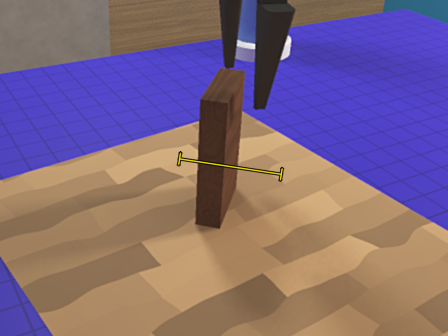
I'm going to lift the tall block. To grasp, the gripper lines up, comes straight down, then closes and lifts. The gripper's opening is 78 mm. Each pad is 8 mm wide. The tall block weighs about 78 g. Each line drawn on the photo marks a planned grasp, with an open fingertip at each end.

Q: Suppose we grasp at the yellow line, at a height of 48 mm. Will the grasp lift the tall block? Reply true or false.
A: true
